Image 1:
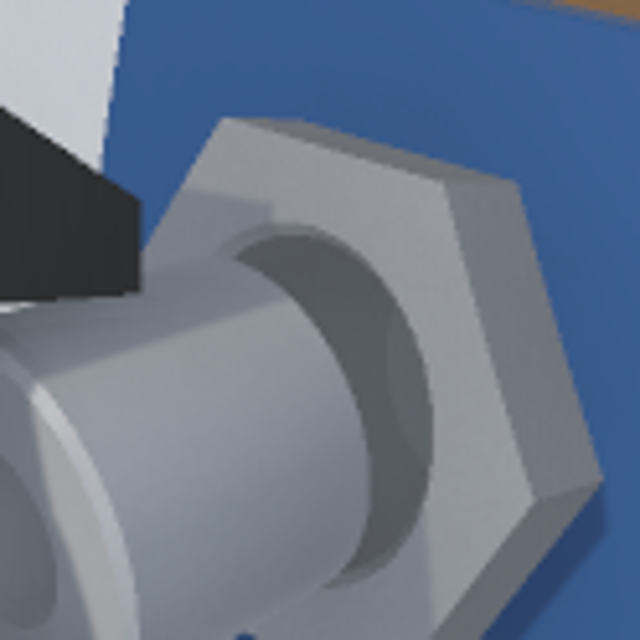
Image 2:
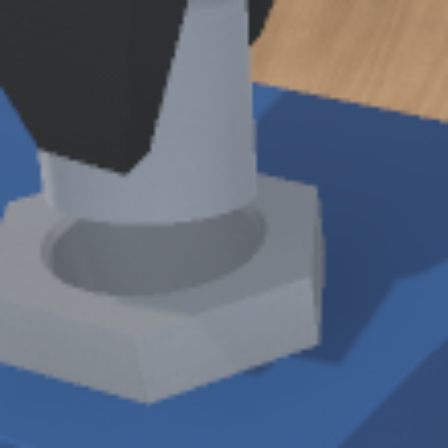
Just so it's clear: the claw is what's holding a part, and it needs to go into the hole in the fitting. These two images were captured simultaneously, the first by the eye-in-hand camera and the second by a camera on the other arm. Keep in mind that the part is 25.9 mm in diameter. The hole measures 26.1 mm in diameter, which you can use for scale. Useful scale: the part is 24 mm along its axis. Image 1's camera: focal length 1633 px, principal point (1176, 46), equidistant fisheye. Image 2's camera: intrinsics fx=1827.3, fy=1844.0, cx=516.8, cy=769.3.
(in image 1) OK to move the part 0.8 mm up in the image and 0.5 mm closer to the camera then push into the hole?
Not yet. Tilt the part's back end 10° up in the image and 2° closer to the camera, pivoting on its leading end. Then make that move, and push it straight in.
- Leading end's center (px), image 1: (237, 428)
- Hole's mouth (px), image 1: (292, 407)
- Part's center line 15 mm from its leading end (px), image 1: (90, 492)
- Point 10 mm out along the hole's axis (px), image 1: (200, 422)
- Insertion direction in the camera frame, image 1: [0.21, 0.07, 0.98]
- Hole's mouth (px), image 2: (154, 238)
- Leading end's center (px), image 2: (151, 190)
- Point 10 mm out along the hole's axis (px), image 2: (140, 161)
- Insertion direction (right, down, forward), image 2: [0.03, 0.72, 0.69]
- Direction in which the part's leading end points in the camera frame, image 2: [-0.02, 0.83, 0.56]
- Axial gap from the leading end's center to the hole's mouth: 5.9 mm
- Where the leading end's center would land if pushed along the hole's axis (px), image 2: (159, 235)
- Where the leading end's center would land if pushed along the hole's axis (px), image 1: (289, 418)
